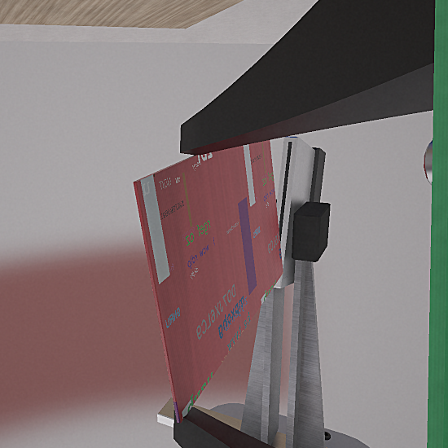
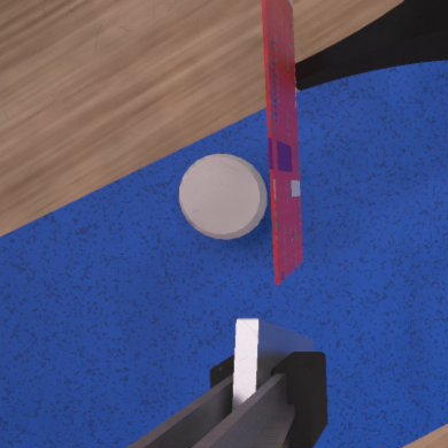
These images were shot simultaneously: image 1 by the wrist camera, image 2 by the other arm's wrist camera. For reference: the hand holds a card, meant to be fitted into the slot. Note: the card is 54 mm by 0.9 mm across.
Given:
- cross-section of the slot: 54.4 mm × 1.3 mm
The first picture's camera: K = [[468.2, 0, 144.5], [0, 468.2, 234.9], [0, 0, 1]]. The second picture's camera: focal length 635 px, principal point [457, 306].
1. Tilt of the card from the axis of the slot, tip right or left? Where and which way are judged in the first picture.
right
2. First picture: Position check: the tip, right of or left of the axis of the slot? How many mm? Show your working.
Tip at [275, 201], slot at [282, 212]
Gap along the axis ≈ 17.6 mm
Pushed straight in, it lands at [286, 204]
Its miss has a component of 4.6 px right
Scale that way ≈ 2.64 px/mm
Offset = 4.6 / 2.64 = 1.7 mm
Answer: right, 1.7 mm
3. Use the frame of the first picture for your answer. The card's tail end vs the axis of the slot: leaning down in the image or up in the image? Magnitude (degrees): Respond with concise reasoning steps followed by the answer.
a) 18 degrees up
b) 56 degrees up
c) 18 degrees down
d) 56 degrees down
Tip at [275, 201]
50 mm back along its center line: [222, 250]
If it were straight, that would be at [224, 190]
The difference has a component of 59.9 px down in the image
At about 3.82 px/mm, that's 59.9 / 3.82 = 15.7 mm
Its tail end leans asin(15.7 / 50) = 18° that way, so its tip points up in the image
Answer: c
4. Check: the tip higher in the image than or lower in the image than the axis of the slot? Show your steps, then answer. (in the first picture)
Tip at [275, 201], slot at [282, 212]
Gap along the axis ≈ 17.6 mm
Pushed straight in, it lands at [286, 204]
Its miss has a component of 8.5 px up in the image
Scale that way ≈ 2.6 px/mm
Offset = 8.5 / 2.6 = 3.3 mm
Answer: higher
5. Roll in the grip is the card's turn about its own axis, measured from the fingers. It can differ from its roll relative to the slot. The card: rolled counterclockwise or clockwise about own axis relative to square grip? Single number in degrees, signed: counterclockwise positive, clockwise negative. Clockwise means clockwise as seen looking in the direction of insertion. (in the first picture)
1
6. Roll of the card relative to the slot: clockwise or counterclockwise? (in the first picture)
counterclockwise
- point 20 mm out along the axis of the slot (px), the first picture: [268, 210]
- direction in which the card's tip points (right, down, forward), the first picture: [0.50, -0.32, 0.80]
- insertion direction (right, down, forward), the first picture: [0.50, -0.01, 0.87]
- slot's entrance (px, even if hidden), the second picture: [280, 329]
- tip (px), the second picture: [291, 271]
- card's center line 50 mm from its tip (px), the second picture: [283, 95]
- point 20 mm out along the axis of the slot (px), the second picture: [283, 261]
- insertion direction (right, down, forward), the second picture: [0.00, 0.99, -0.13]
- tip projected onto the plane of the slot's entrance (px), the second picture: [288, 330]
